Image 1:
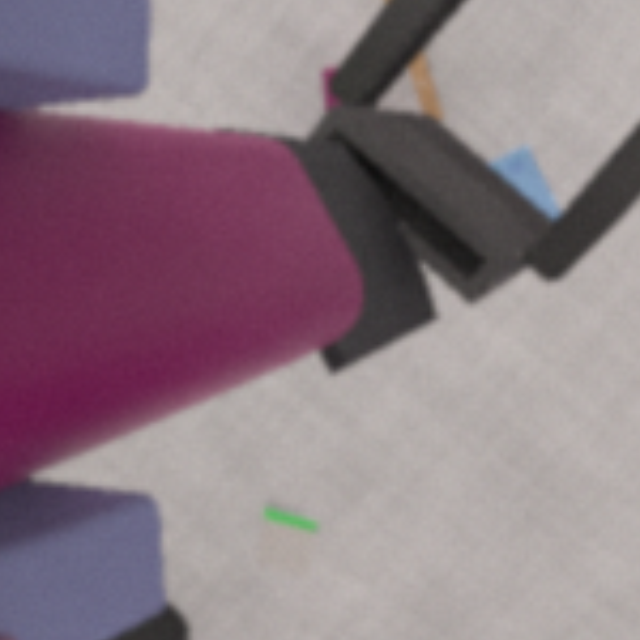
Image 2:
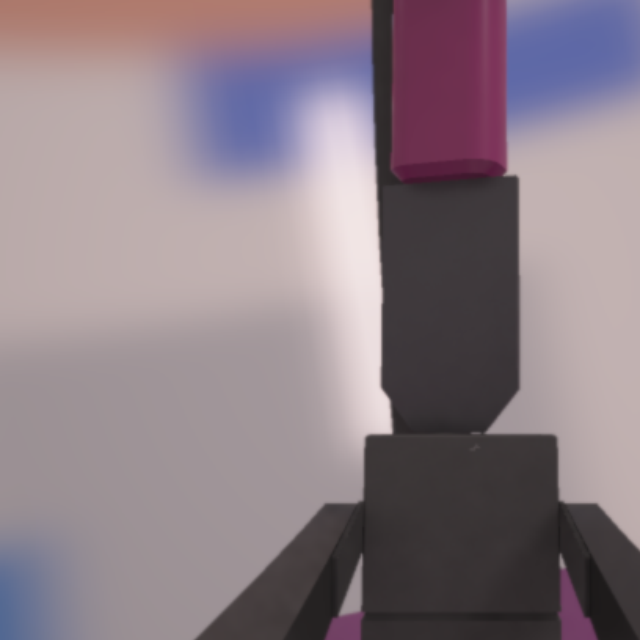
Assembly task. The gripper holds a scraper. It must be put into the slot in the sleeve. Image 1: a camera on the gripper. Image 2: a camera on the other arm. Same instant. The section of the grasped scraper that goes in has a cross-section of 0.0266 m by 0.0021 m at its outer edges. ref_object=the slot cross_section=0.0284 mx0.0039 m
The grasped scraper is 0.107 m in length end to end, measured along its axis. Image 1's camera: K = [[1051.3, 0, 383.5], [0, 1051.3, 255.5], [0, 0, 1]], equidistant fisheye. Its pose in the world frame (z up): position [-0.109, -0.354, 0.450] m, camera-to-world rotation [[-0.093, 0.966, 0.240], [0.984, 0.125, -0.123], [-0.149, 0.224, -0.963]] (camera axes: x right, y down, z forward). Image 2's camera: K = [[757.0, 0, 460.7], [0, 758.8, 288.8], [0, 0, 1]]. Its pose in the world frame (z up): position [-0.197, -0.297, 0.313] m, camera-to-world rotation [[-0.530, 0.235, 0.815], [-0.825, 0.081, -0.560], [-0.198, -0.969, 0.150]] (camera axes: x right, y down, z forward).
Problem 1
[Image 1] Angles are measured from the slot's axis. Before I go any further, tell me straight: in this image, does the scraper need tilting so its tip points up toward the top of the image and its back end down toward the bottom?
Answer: Yes
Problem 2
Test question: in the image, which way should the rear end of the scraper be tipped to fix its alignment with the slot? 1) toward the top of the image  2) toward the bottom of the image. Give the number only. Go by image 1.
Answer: 2
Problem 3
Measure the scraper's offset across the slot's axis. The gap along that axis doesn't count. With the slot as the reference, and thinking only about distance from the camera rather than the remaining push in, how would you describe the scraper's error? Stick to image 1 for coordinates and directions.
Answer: Further from the camera than the target
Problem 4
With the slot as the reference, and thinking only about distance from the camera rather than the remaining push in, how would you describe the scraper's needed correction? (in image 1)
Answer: Closer to the camera
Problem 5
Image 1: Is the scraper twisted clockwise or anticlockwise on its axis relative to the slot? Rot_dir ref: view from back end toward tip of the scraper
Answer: clockwise
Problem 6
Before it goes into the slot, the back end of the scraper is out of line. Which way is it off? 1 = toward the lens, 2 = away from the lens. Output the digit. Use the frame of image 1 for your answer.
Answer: 1
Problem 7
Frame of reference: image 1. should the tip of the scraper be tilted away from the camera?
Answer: no
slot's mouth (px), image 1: (401, 203)
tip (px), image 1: (398, 231)
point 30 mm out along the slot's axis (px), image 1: (323, 217)
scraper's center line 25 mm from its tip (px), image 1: (342, 239)
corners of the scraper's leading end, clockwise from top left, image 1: (370, 190), (377, 186), (426, 273), (419, 277)
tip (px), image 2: (448, 432)
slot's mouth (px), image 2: (461, 434)
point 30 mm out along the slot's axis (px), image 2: (461, 268)
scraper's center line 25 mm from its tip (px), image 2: (449, 295)
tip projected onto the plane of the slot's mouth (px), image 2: (448, 433)
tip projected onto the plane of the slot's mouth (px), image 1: (398, 231)
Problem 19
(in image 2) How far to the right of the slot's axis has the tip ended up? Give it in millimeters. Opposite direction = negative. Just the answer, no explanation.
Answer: -2.3
